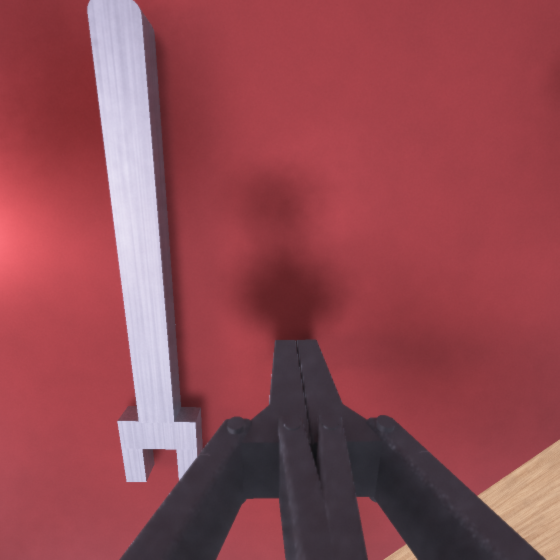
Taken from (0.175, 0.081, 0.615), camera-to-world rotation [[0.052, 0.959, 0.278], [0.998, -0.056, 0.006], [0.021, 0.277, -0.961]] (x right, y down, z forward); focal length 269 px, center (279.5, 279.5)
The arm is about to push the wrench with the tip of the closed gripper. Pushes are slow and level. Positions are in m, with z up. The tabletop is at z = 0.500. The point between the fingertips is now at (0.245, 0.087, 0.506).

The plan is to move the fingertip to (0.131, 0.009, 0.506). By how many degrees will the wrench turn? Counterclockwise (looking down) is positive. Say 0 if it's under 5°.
17

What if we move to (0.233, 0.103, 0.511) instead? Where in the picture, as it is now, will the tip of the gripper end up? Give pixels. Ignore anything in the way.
(332, 339)
